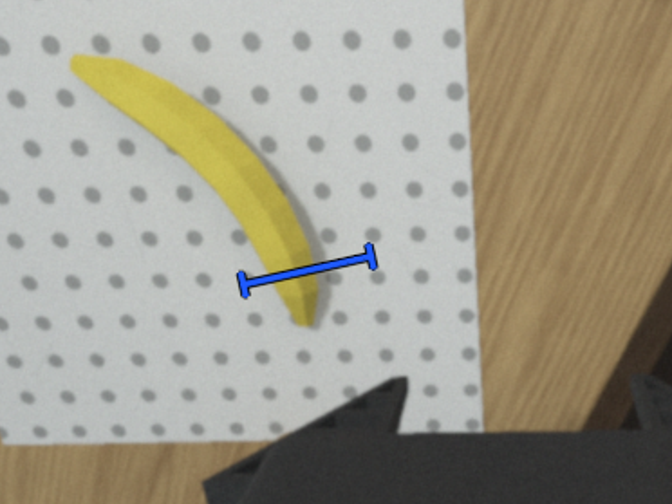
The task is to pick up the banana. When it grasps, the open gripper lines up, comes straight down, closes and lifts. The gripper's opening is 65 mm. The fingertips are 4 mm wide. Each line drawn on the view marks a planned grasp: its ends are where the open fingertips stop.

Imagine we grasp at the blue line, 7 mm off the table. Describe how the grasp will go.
It's held firmly, and lifts cleanly.
